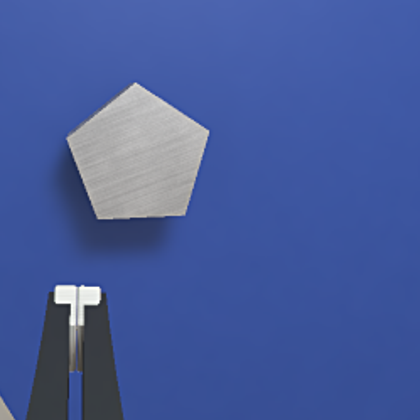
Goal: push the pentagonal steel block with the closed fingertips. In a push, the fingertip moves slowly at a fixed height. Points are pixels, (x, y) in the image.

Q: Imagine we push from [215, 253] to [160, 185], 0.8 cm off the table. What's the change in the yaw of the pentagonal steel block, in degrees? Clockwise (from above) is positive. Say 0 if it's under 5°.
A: 0

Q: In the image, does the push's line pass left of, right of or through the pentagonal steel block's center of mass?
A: Through it

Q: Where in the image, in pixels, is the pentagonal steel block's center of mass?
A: [135, 153]

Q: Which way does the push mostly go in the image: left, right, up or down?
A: up
